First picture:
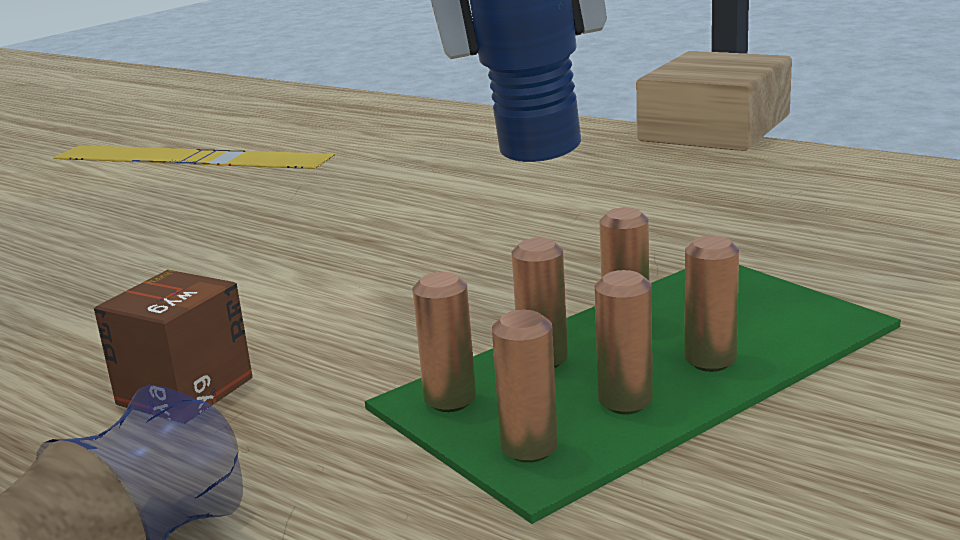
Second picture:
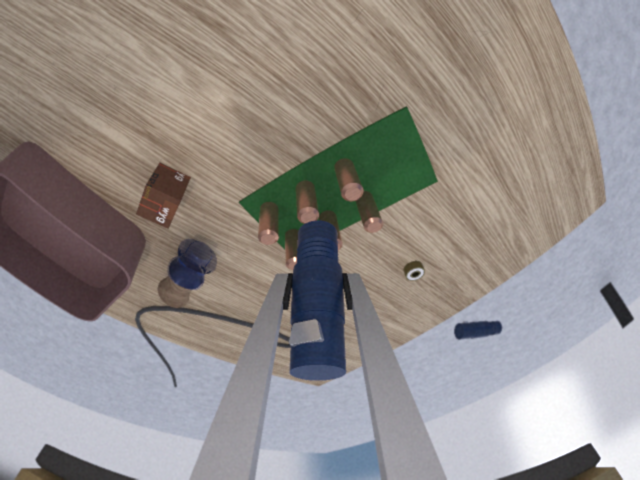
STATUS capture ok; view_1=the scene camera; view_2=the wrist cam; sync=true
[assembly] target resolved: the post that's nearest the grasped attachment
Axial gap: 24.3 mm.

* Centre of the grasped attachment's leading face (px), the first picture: [540, 144]
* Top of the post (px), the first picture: [536, 244]
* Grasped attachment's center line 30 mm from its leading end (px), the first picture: [525, 32]
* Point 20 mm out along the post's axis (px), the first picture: [532, 171]
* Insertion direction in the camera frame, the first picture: [0.07, 0.92, 0.39]
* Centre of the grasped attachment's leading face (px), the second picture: [317, 233]
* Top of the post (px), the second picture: [308, 217]
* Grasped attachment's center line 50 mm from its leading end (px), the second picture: [317, 316]
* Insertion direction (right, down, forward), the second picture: [-0.11, -0.68, 0.73]
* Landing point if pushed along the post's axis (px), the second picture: [313, 207]
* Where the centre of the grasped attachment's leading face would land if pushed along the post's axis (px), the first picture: [544, 232]
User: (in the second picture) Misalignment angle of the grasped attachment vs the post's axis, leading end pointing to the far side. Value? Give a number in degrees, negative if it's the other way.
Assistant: -5
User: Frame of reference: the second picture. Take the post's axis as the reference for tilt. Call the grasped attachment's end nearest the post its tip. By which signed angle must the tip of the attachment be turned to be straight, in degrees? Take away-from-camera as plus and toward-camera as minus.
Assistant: +5°
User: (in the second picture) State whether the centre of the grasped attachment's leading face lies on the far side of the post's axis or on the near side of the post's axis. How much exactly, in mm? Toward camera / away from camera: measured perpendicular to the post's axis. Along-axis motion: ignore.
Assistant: Near side, 7.7 mm
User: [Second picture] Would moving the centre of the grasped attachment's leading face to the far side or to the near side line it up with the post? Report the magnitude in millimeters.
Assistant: Far side, 7.7 mm
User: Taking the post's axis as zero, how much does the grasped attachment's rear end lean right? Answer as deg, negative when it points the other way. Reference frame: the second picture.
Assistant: -6
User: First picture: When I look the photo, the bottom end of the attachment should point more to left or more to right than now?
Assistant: left
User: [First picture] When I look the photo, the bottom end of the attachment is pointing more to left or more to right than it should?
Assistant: right
